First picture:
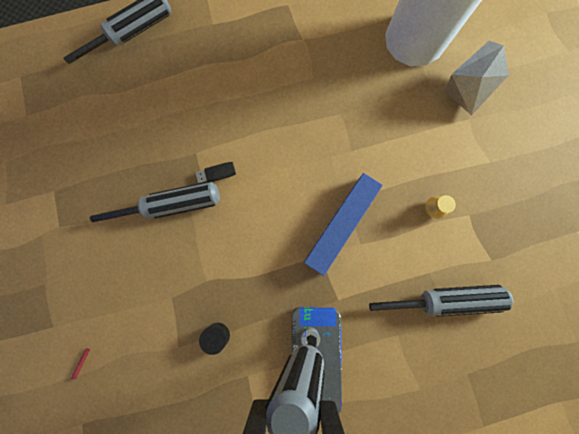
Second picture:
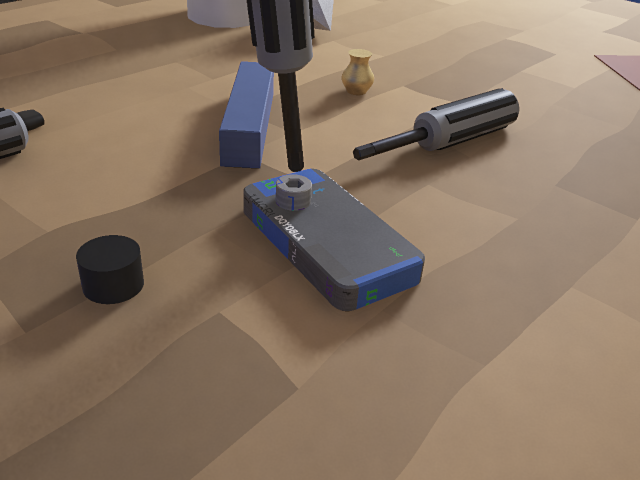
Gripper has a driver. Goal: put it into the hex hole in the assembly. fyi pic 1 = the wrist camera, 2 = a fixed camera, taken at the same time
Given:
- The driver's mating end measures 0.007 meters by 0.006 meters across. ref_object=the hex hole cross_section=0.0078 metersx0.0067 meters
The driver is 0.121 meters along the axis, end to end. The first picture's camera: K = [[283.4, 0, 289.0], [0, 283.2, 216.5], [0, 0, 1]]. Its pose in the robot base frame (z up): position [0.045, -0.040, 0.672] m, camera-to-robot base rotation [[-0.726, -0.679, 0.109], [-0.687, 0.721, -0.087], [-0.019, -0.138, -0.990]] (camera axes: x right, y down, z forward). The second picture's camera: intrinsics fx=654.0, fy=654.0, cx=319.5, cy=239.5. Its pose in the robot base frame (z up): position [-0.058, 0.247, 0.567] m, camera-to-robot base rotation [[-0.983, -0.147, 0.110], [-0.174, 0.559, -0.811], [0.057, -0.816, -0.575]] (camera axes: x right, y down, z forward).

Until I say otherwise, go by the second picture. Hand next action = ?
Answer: Tilt the driver's back end 7 degrees right and 4 degrees to the far side, pivoting on its tip. Shift the driver 0.8 mm left and 2.4 mm to the near side. Then push it straight in.
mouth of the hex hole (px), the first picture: (310, 339)
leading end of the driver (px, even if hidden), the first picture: (313, 339)
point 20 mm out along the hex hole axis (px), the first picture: (311, 347)
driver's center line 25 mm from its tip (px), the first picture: (310, 349)
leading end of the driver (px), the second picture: (296, 168)
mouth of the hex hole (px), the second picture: (294, 182)
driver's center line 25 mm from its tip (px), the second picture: (291, 117)
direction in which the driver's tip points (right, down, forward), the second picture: [0.06, 0.77, 0.63]
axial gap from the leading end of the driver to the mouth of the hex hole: 5.9 mm
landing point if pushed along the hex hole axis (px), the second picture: (295, 180)
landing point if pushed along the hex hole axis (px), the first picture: (312, 337)

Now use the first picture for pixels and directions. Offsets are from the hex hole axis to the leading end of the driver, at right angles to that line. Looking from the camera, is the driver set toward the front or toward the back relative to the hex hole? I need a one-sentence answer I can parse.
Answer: It is set toward the front.

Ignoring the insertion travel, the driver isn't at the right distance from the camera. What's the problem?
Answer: It's too close to the camera.

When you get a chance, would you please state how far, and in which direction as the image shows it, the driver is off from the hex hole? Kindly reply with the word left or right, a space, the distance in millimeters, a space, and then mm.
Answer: right 2.2 mm

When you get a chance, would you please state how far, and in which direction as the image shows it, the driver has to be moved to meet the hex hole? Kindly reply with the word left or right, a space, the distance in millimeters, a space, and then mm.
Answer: left 2.2 mm
